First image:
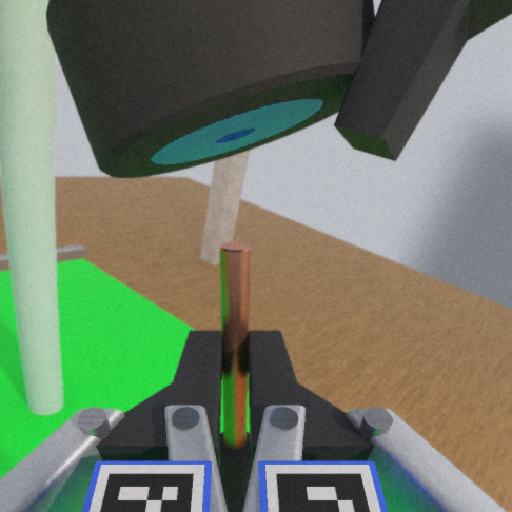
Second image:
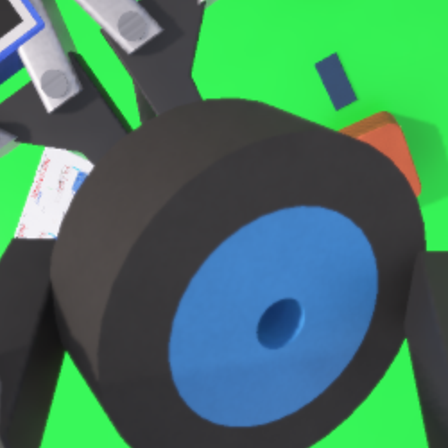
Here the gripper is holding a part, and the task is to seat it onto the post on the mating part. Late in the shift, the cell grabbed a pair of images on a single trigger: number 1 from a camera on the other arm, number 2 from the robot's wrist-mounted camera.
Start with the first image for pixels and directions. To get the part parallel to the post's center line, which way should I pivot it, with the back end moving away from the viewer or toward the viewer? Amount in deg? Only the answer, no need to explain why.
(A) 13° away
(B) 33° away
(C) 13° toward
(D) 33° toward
C
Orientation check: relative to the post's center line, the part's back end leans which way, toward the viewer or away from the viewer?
away
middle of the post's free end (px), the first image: [235, 245]
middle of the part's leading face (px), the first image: [235, 136]
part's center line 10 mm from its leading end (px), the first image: [217, 61]
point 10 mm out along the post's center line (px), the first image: [235, 186]
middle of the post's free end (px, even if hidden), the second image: [196, 221]
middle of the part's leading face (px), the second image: [210, 265]
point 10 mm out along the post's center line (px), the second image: [204, 245]
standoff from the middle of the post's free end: 17.3 mm
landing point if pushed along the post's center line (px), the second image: [196, 221]
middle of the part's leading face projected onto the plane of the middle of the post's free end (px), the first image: [235, 245]
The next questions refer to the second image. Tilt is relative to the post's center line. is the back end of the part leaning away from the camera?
yes
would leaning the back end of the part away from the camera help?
no
